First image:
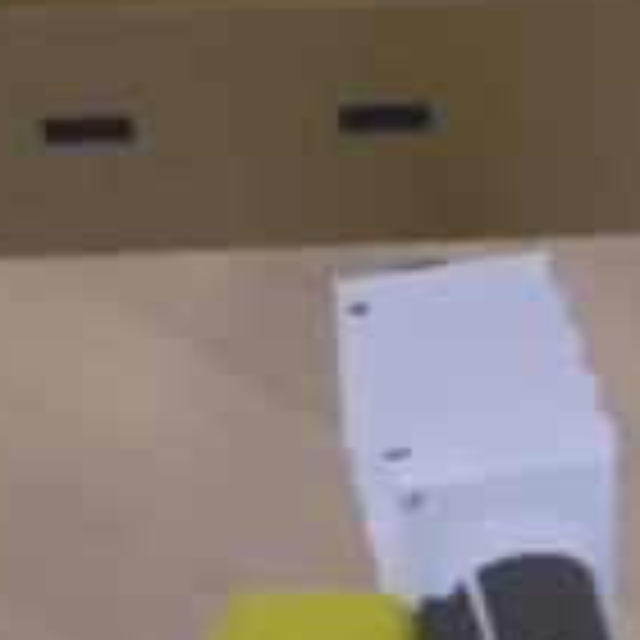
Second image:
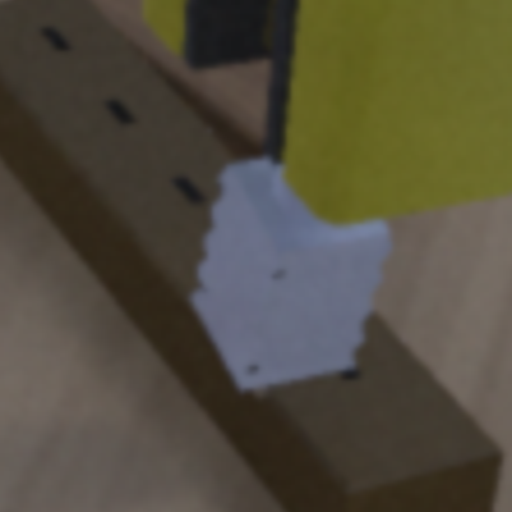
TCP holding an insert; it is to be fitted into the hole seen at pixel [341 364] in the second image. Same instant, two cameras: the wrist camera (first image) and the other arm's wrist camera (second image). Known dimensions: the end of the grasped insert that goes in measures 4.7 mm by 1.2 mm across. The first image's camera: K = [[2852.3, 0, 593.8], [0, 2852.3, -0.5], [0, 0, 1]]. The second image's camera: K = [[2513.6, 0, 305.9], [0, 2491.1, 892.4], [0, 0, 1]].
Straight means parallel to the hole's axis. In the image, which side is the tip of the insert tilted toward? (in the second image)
Left

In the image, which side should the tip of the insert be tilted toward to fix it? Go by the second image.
Right

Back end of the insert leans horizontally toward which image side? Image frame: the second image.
Right

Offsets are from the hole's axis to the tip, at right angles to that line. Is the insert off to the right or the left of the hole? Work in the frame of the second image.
It's off to the left.

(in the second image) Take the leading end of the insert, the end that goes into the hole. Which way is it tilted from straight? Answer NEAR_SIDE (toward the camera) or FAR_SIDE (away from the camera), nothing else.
FAR_SIDE

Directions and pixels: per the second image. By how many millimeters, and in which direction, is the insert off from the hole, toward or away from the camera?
7 mm toward the camera

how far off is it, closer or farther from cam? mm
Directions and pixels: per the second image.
closer, 7 mm
